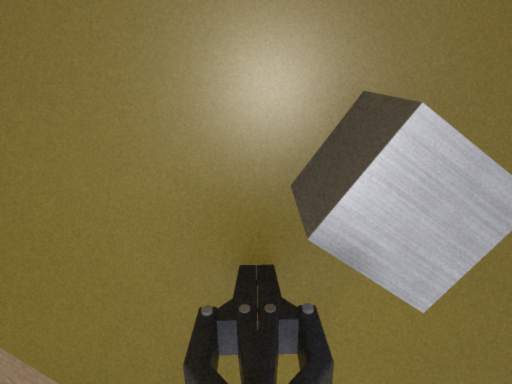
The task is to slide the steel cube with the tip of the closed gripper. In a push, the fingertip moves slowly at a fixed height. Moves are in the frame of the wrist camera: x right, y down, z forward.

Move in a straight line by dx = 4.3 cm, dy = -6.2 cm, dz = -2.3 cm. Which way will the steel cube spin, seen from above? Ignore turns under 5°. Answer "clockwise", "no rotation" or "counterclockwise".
clockwise

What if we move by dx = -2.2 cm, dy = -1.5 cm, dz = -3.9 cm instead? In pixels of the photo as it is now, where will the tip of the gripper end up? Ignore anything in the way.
(200, 267)

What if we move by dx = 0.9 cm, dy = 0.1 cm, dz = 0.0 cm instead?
(274, 281)

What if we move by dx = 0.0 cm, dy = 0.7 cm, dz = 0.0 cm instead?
(256, 292)

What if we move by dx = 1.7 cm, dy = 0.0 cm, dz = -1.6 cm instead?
(292, 288)
